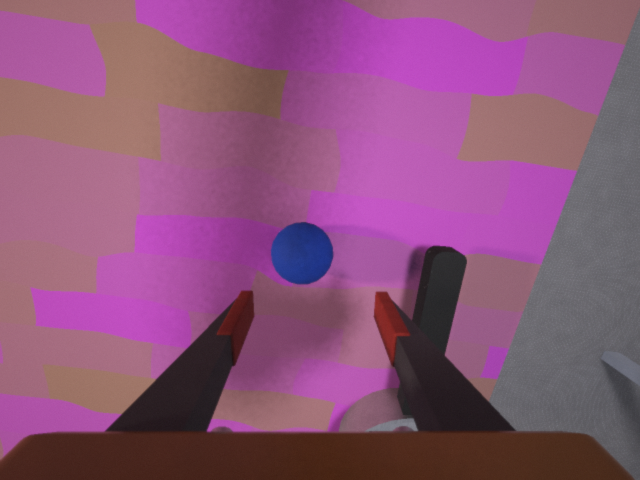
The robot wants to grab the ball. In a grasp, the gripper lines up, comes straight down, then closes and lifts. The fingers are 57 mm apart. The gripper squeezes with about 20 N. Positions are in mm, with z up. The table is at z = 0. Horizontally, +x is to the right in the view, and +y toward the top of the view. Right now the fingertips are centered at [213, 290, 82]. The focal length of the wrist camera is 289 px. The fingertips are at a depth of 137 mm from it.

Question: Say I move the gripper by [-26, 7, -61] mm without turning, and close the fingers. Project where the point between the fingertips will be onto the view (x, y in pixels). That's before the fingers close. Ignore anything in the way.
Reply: [275, 250]

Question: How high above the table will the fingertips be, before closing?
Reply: 21 mm

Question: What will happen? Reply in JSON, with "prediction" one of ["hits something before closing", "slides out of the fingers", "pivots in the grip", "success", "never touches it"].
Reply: {"prediction": "hits something before closing"}

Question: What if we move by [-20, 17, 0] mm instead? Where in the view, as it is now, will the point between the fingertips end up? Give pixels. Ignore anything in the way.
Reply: [271, 271]

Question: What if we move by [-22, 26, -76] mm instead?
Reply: [283, 217]

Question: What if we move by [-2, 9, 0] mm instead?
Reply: [309, 285]

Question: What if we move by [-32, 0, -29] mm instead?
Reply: [259, 279]

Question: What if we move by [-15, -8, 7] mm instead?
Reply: [282, 327]

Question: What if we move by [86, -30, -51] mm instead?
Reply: [443, 306]

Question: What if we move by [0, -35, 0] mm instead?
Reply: [314, 365]

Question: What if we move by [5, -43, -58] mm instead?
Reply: [322, 318]
